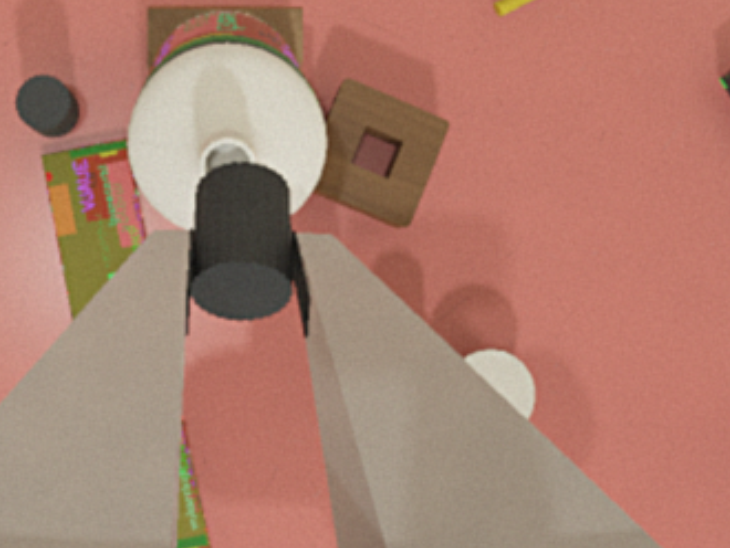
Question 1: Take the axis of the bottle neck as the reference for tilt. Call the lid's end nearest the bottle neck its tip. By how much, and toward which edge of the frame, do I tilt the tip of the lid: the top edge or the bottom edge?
33° toward the bottom edge
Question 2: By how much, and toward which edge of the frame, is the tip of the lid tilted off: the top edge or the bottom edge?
33° toward the top edge
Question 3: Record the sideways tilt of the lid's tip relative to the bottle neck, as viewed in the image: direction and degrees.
Right, 2°
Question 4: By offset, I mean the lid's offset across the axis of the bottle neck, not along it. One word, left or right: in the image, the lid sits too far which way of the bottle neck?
right
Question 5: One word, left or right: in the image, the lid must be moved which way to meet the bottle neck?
left
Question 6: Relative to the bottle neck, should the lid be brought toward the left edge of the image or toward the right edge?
It should be brought toward the left edge.
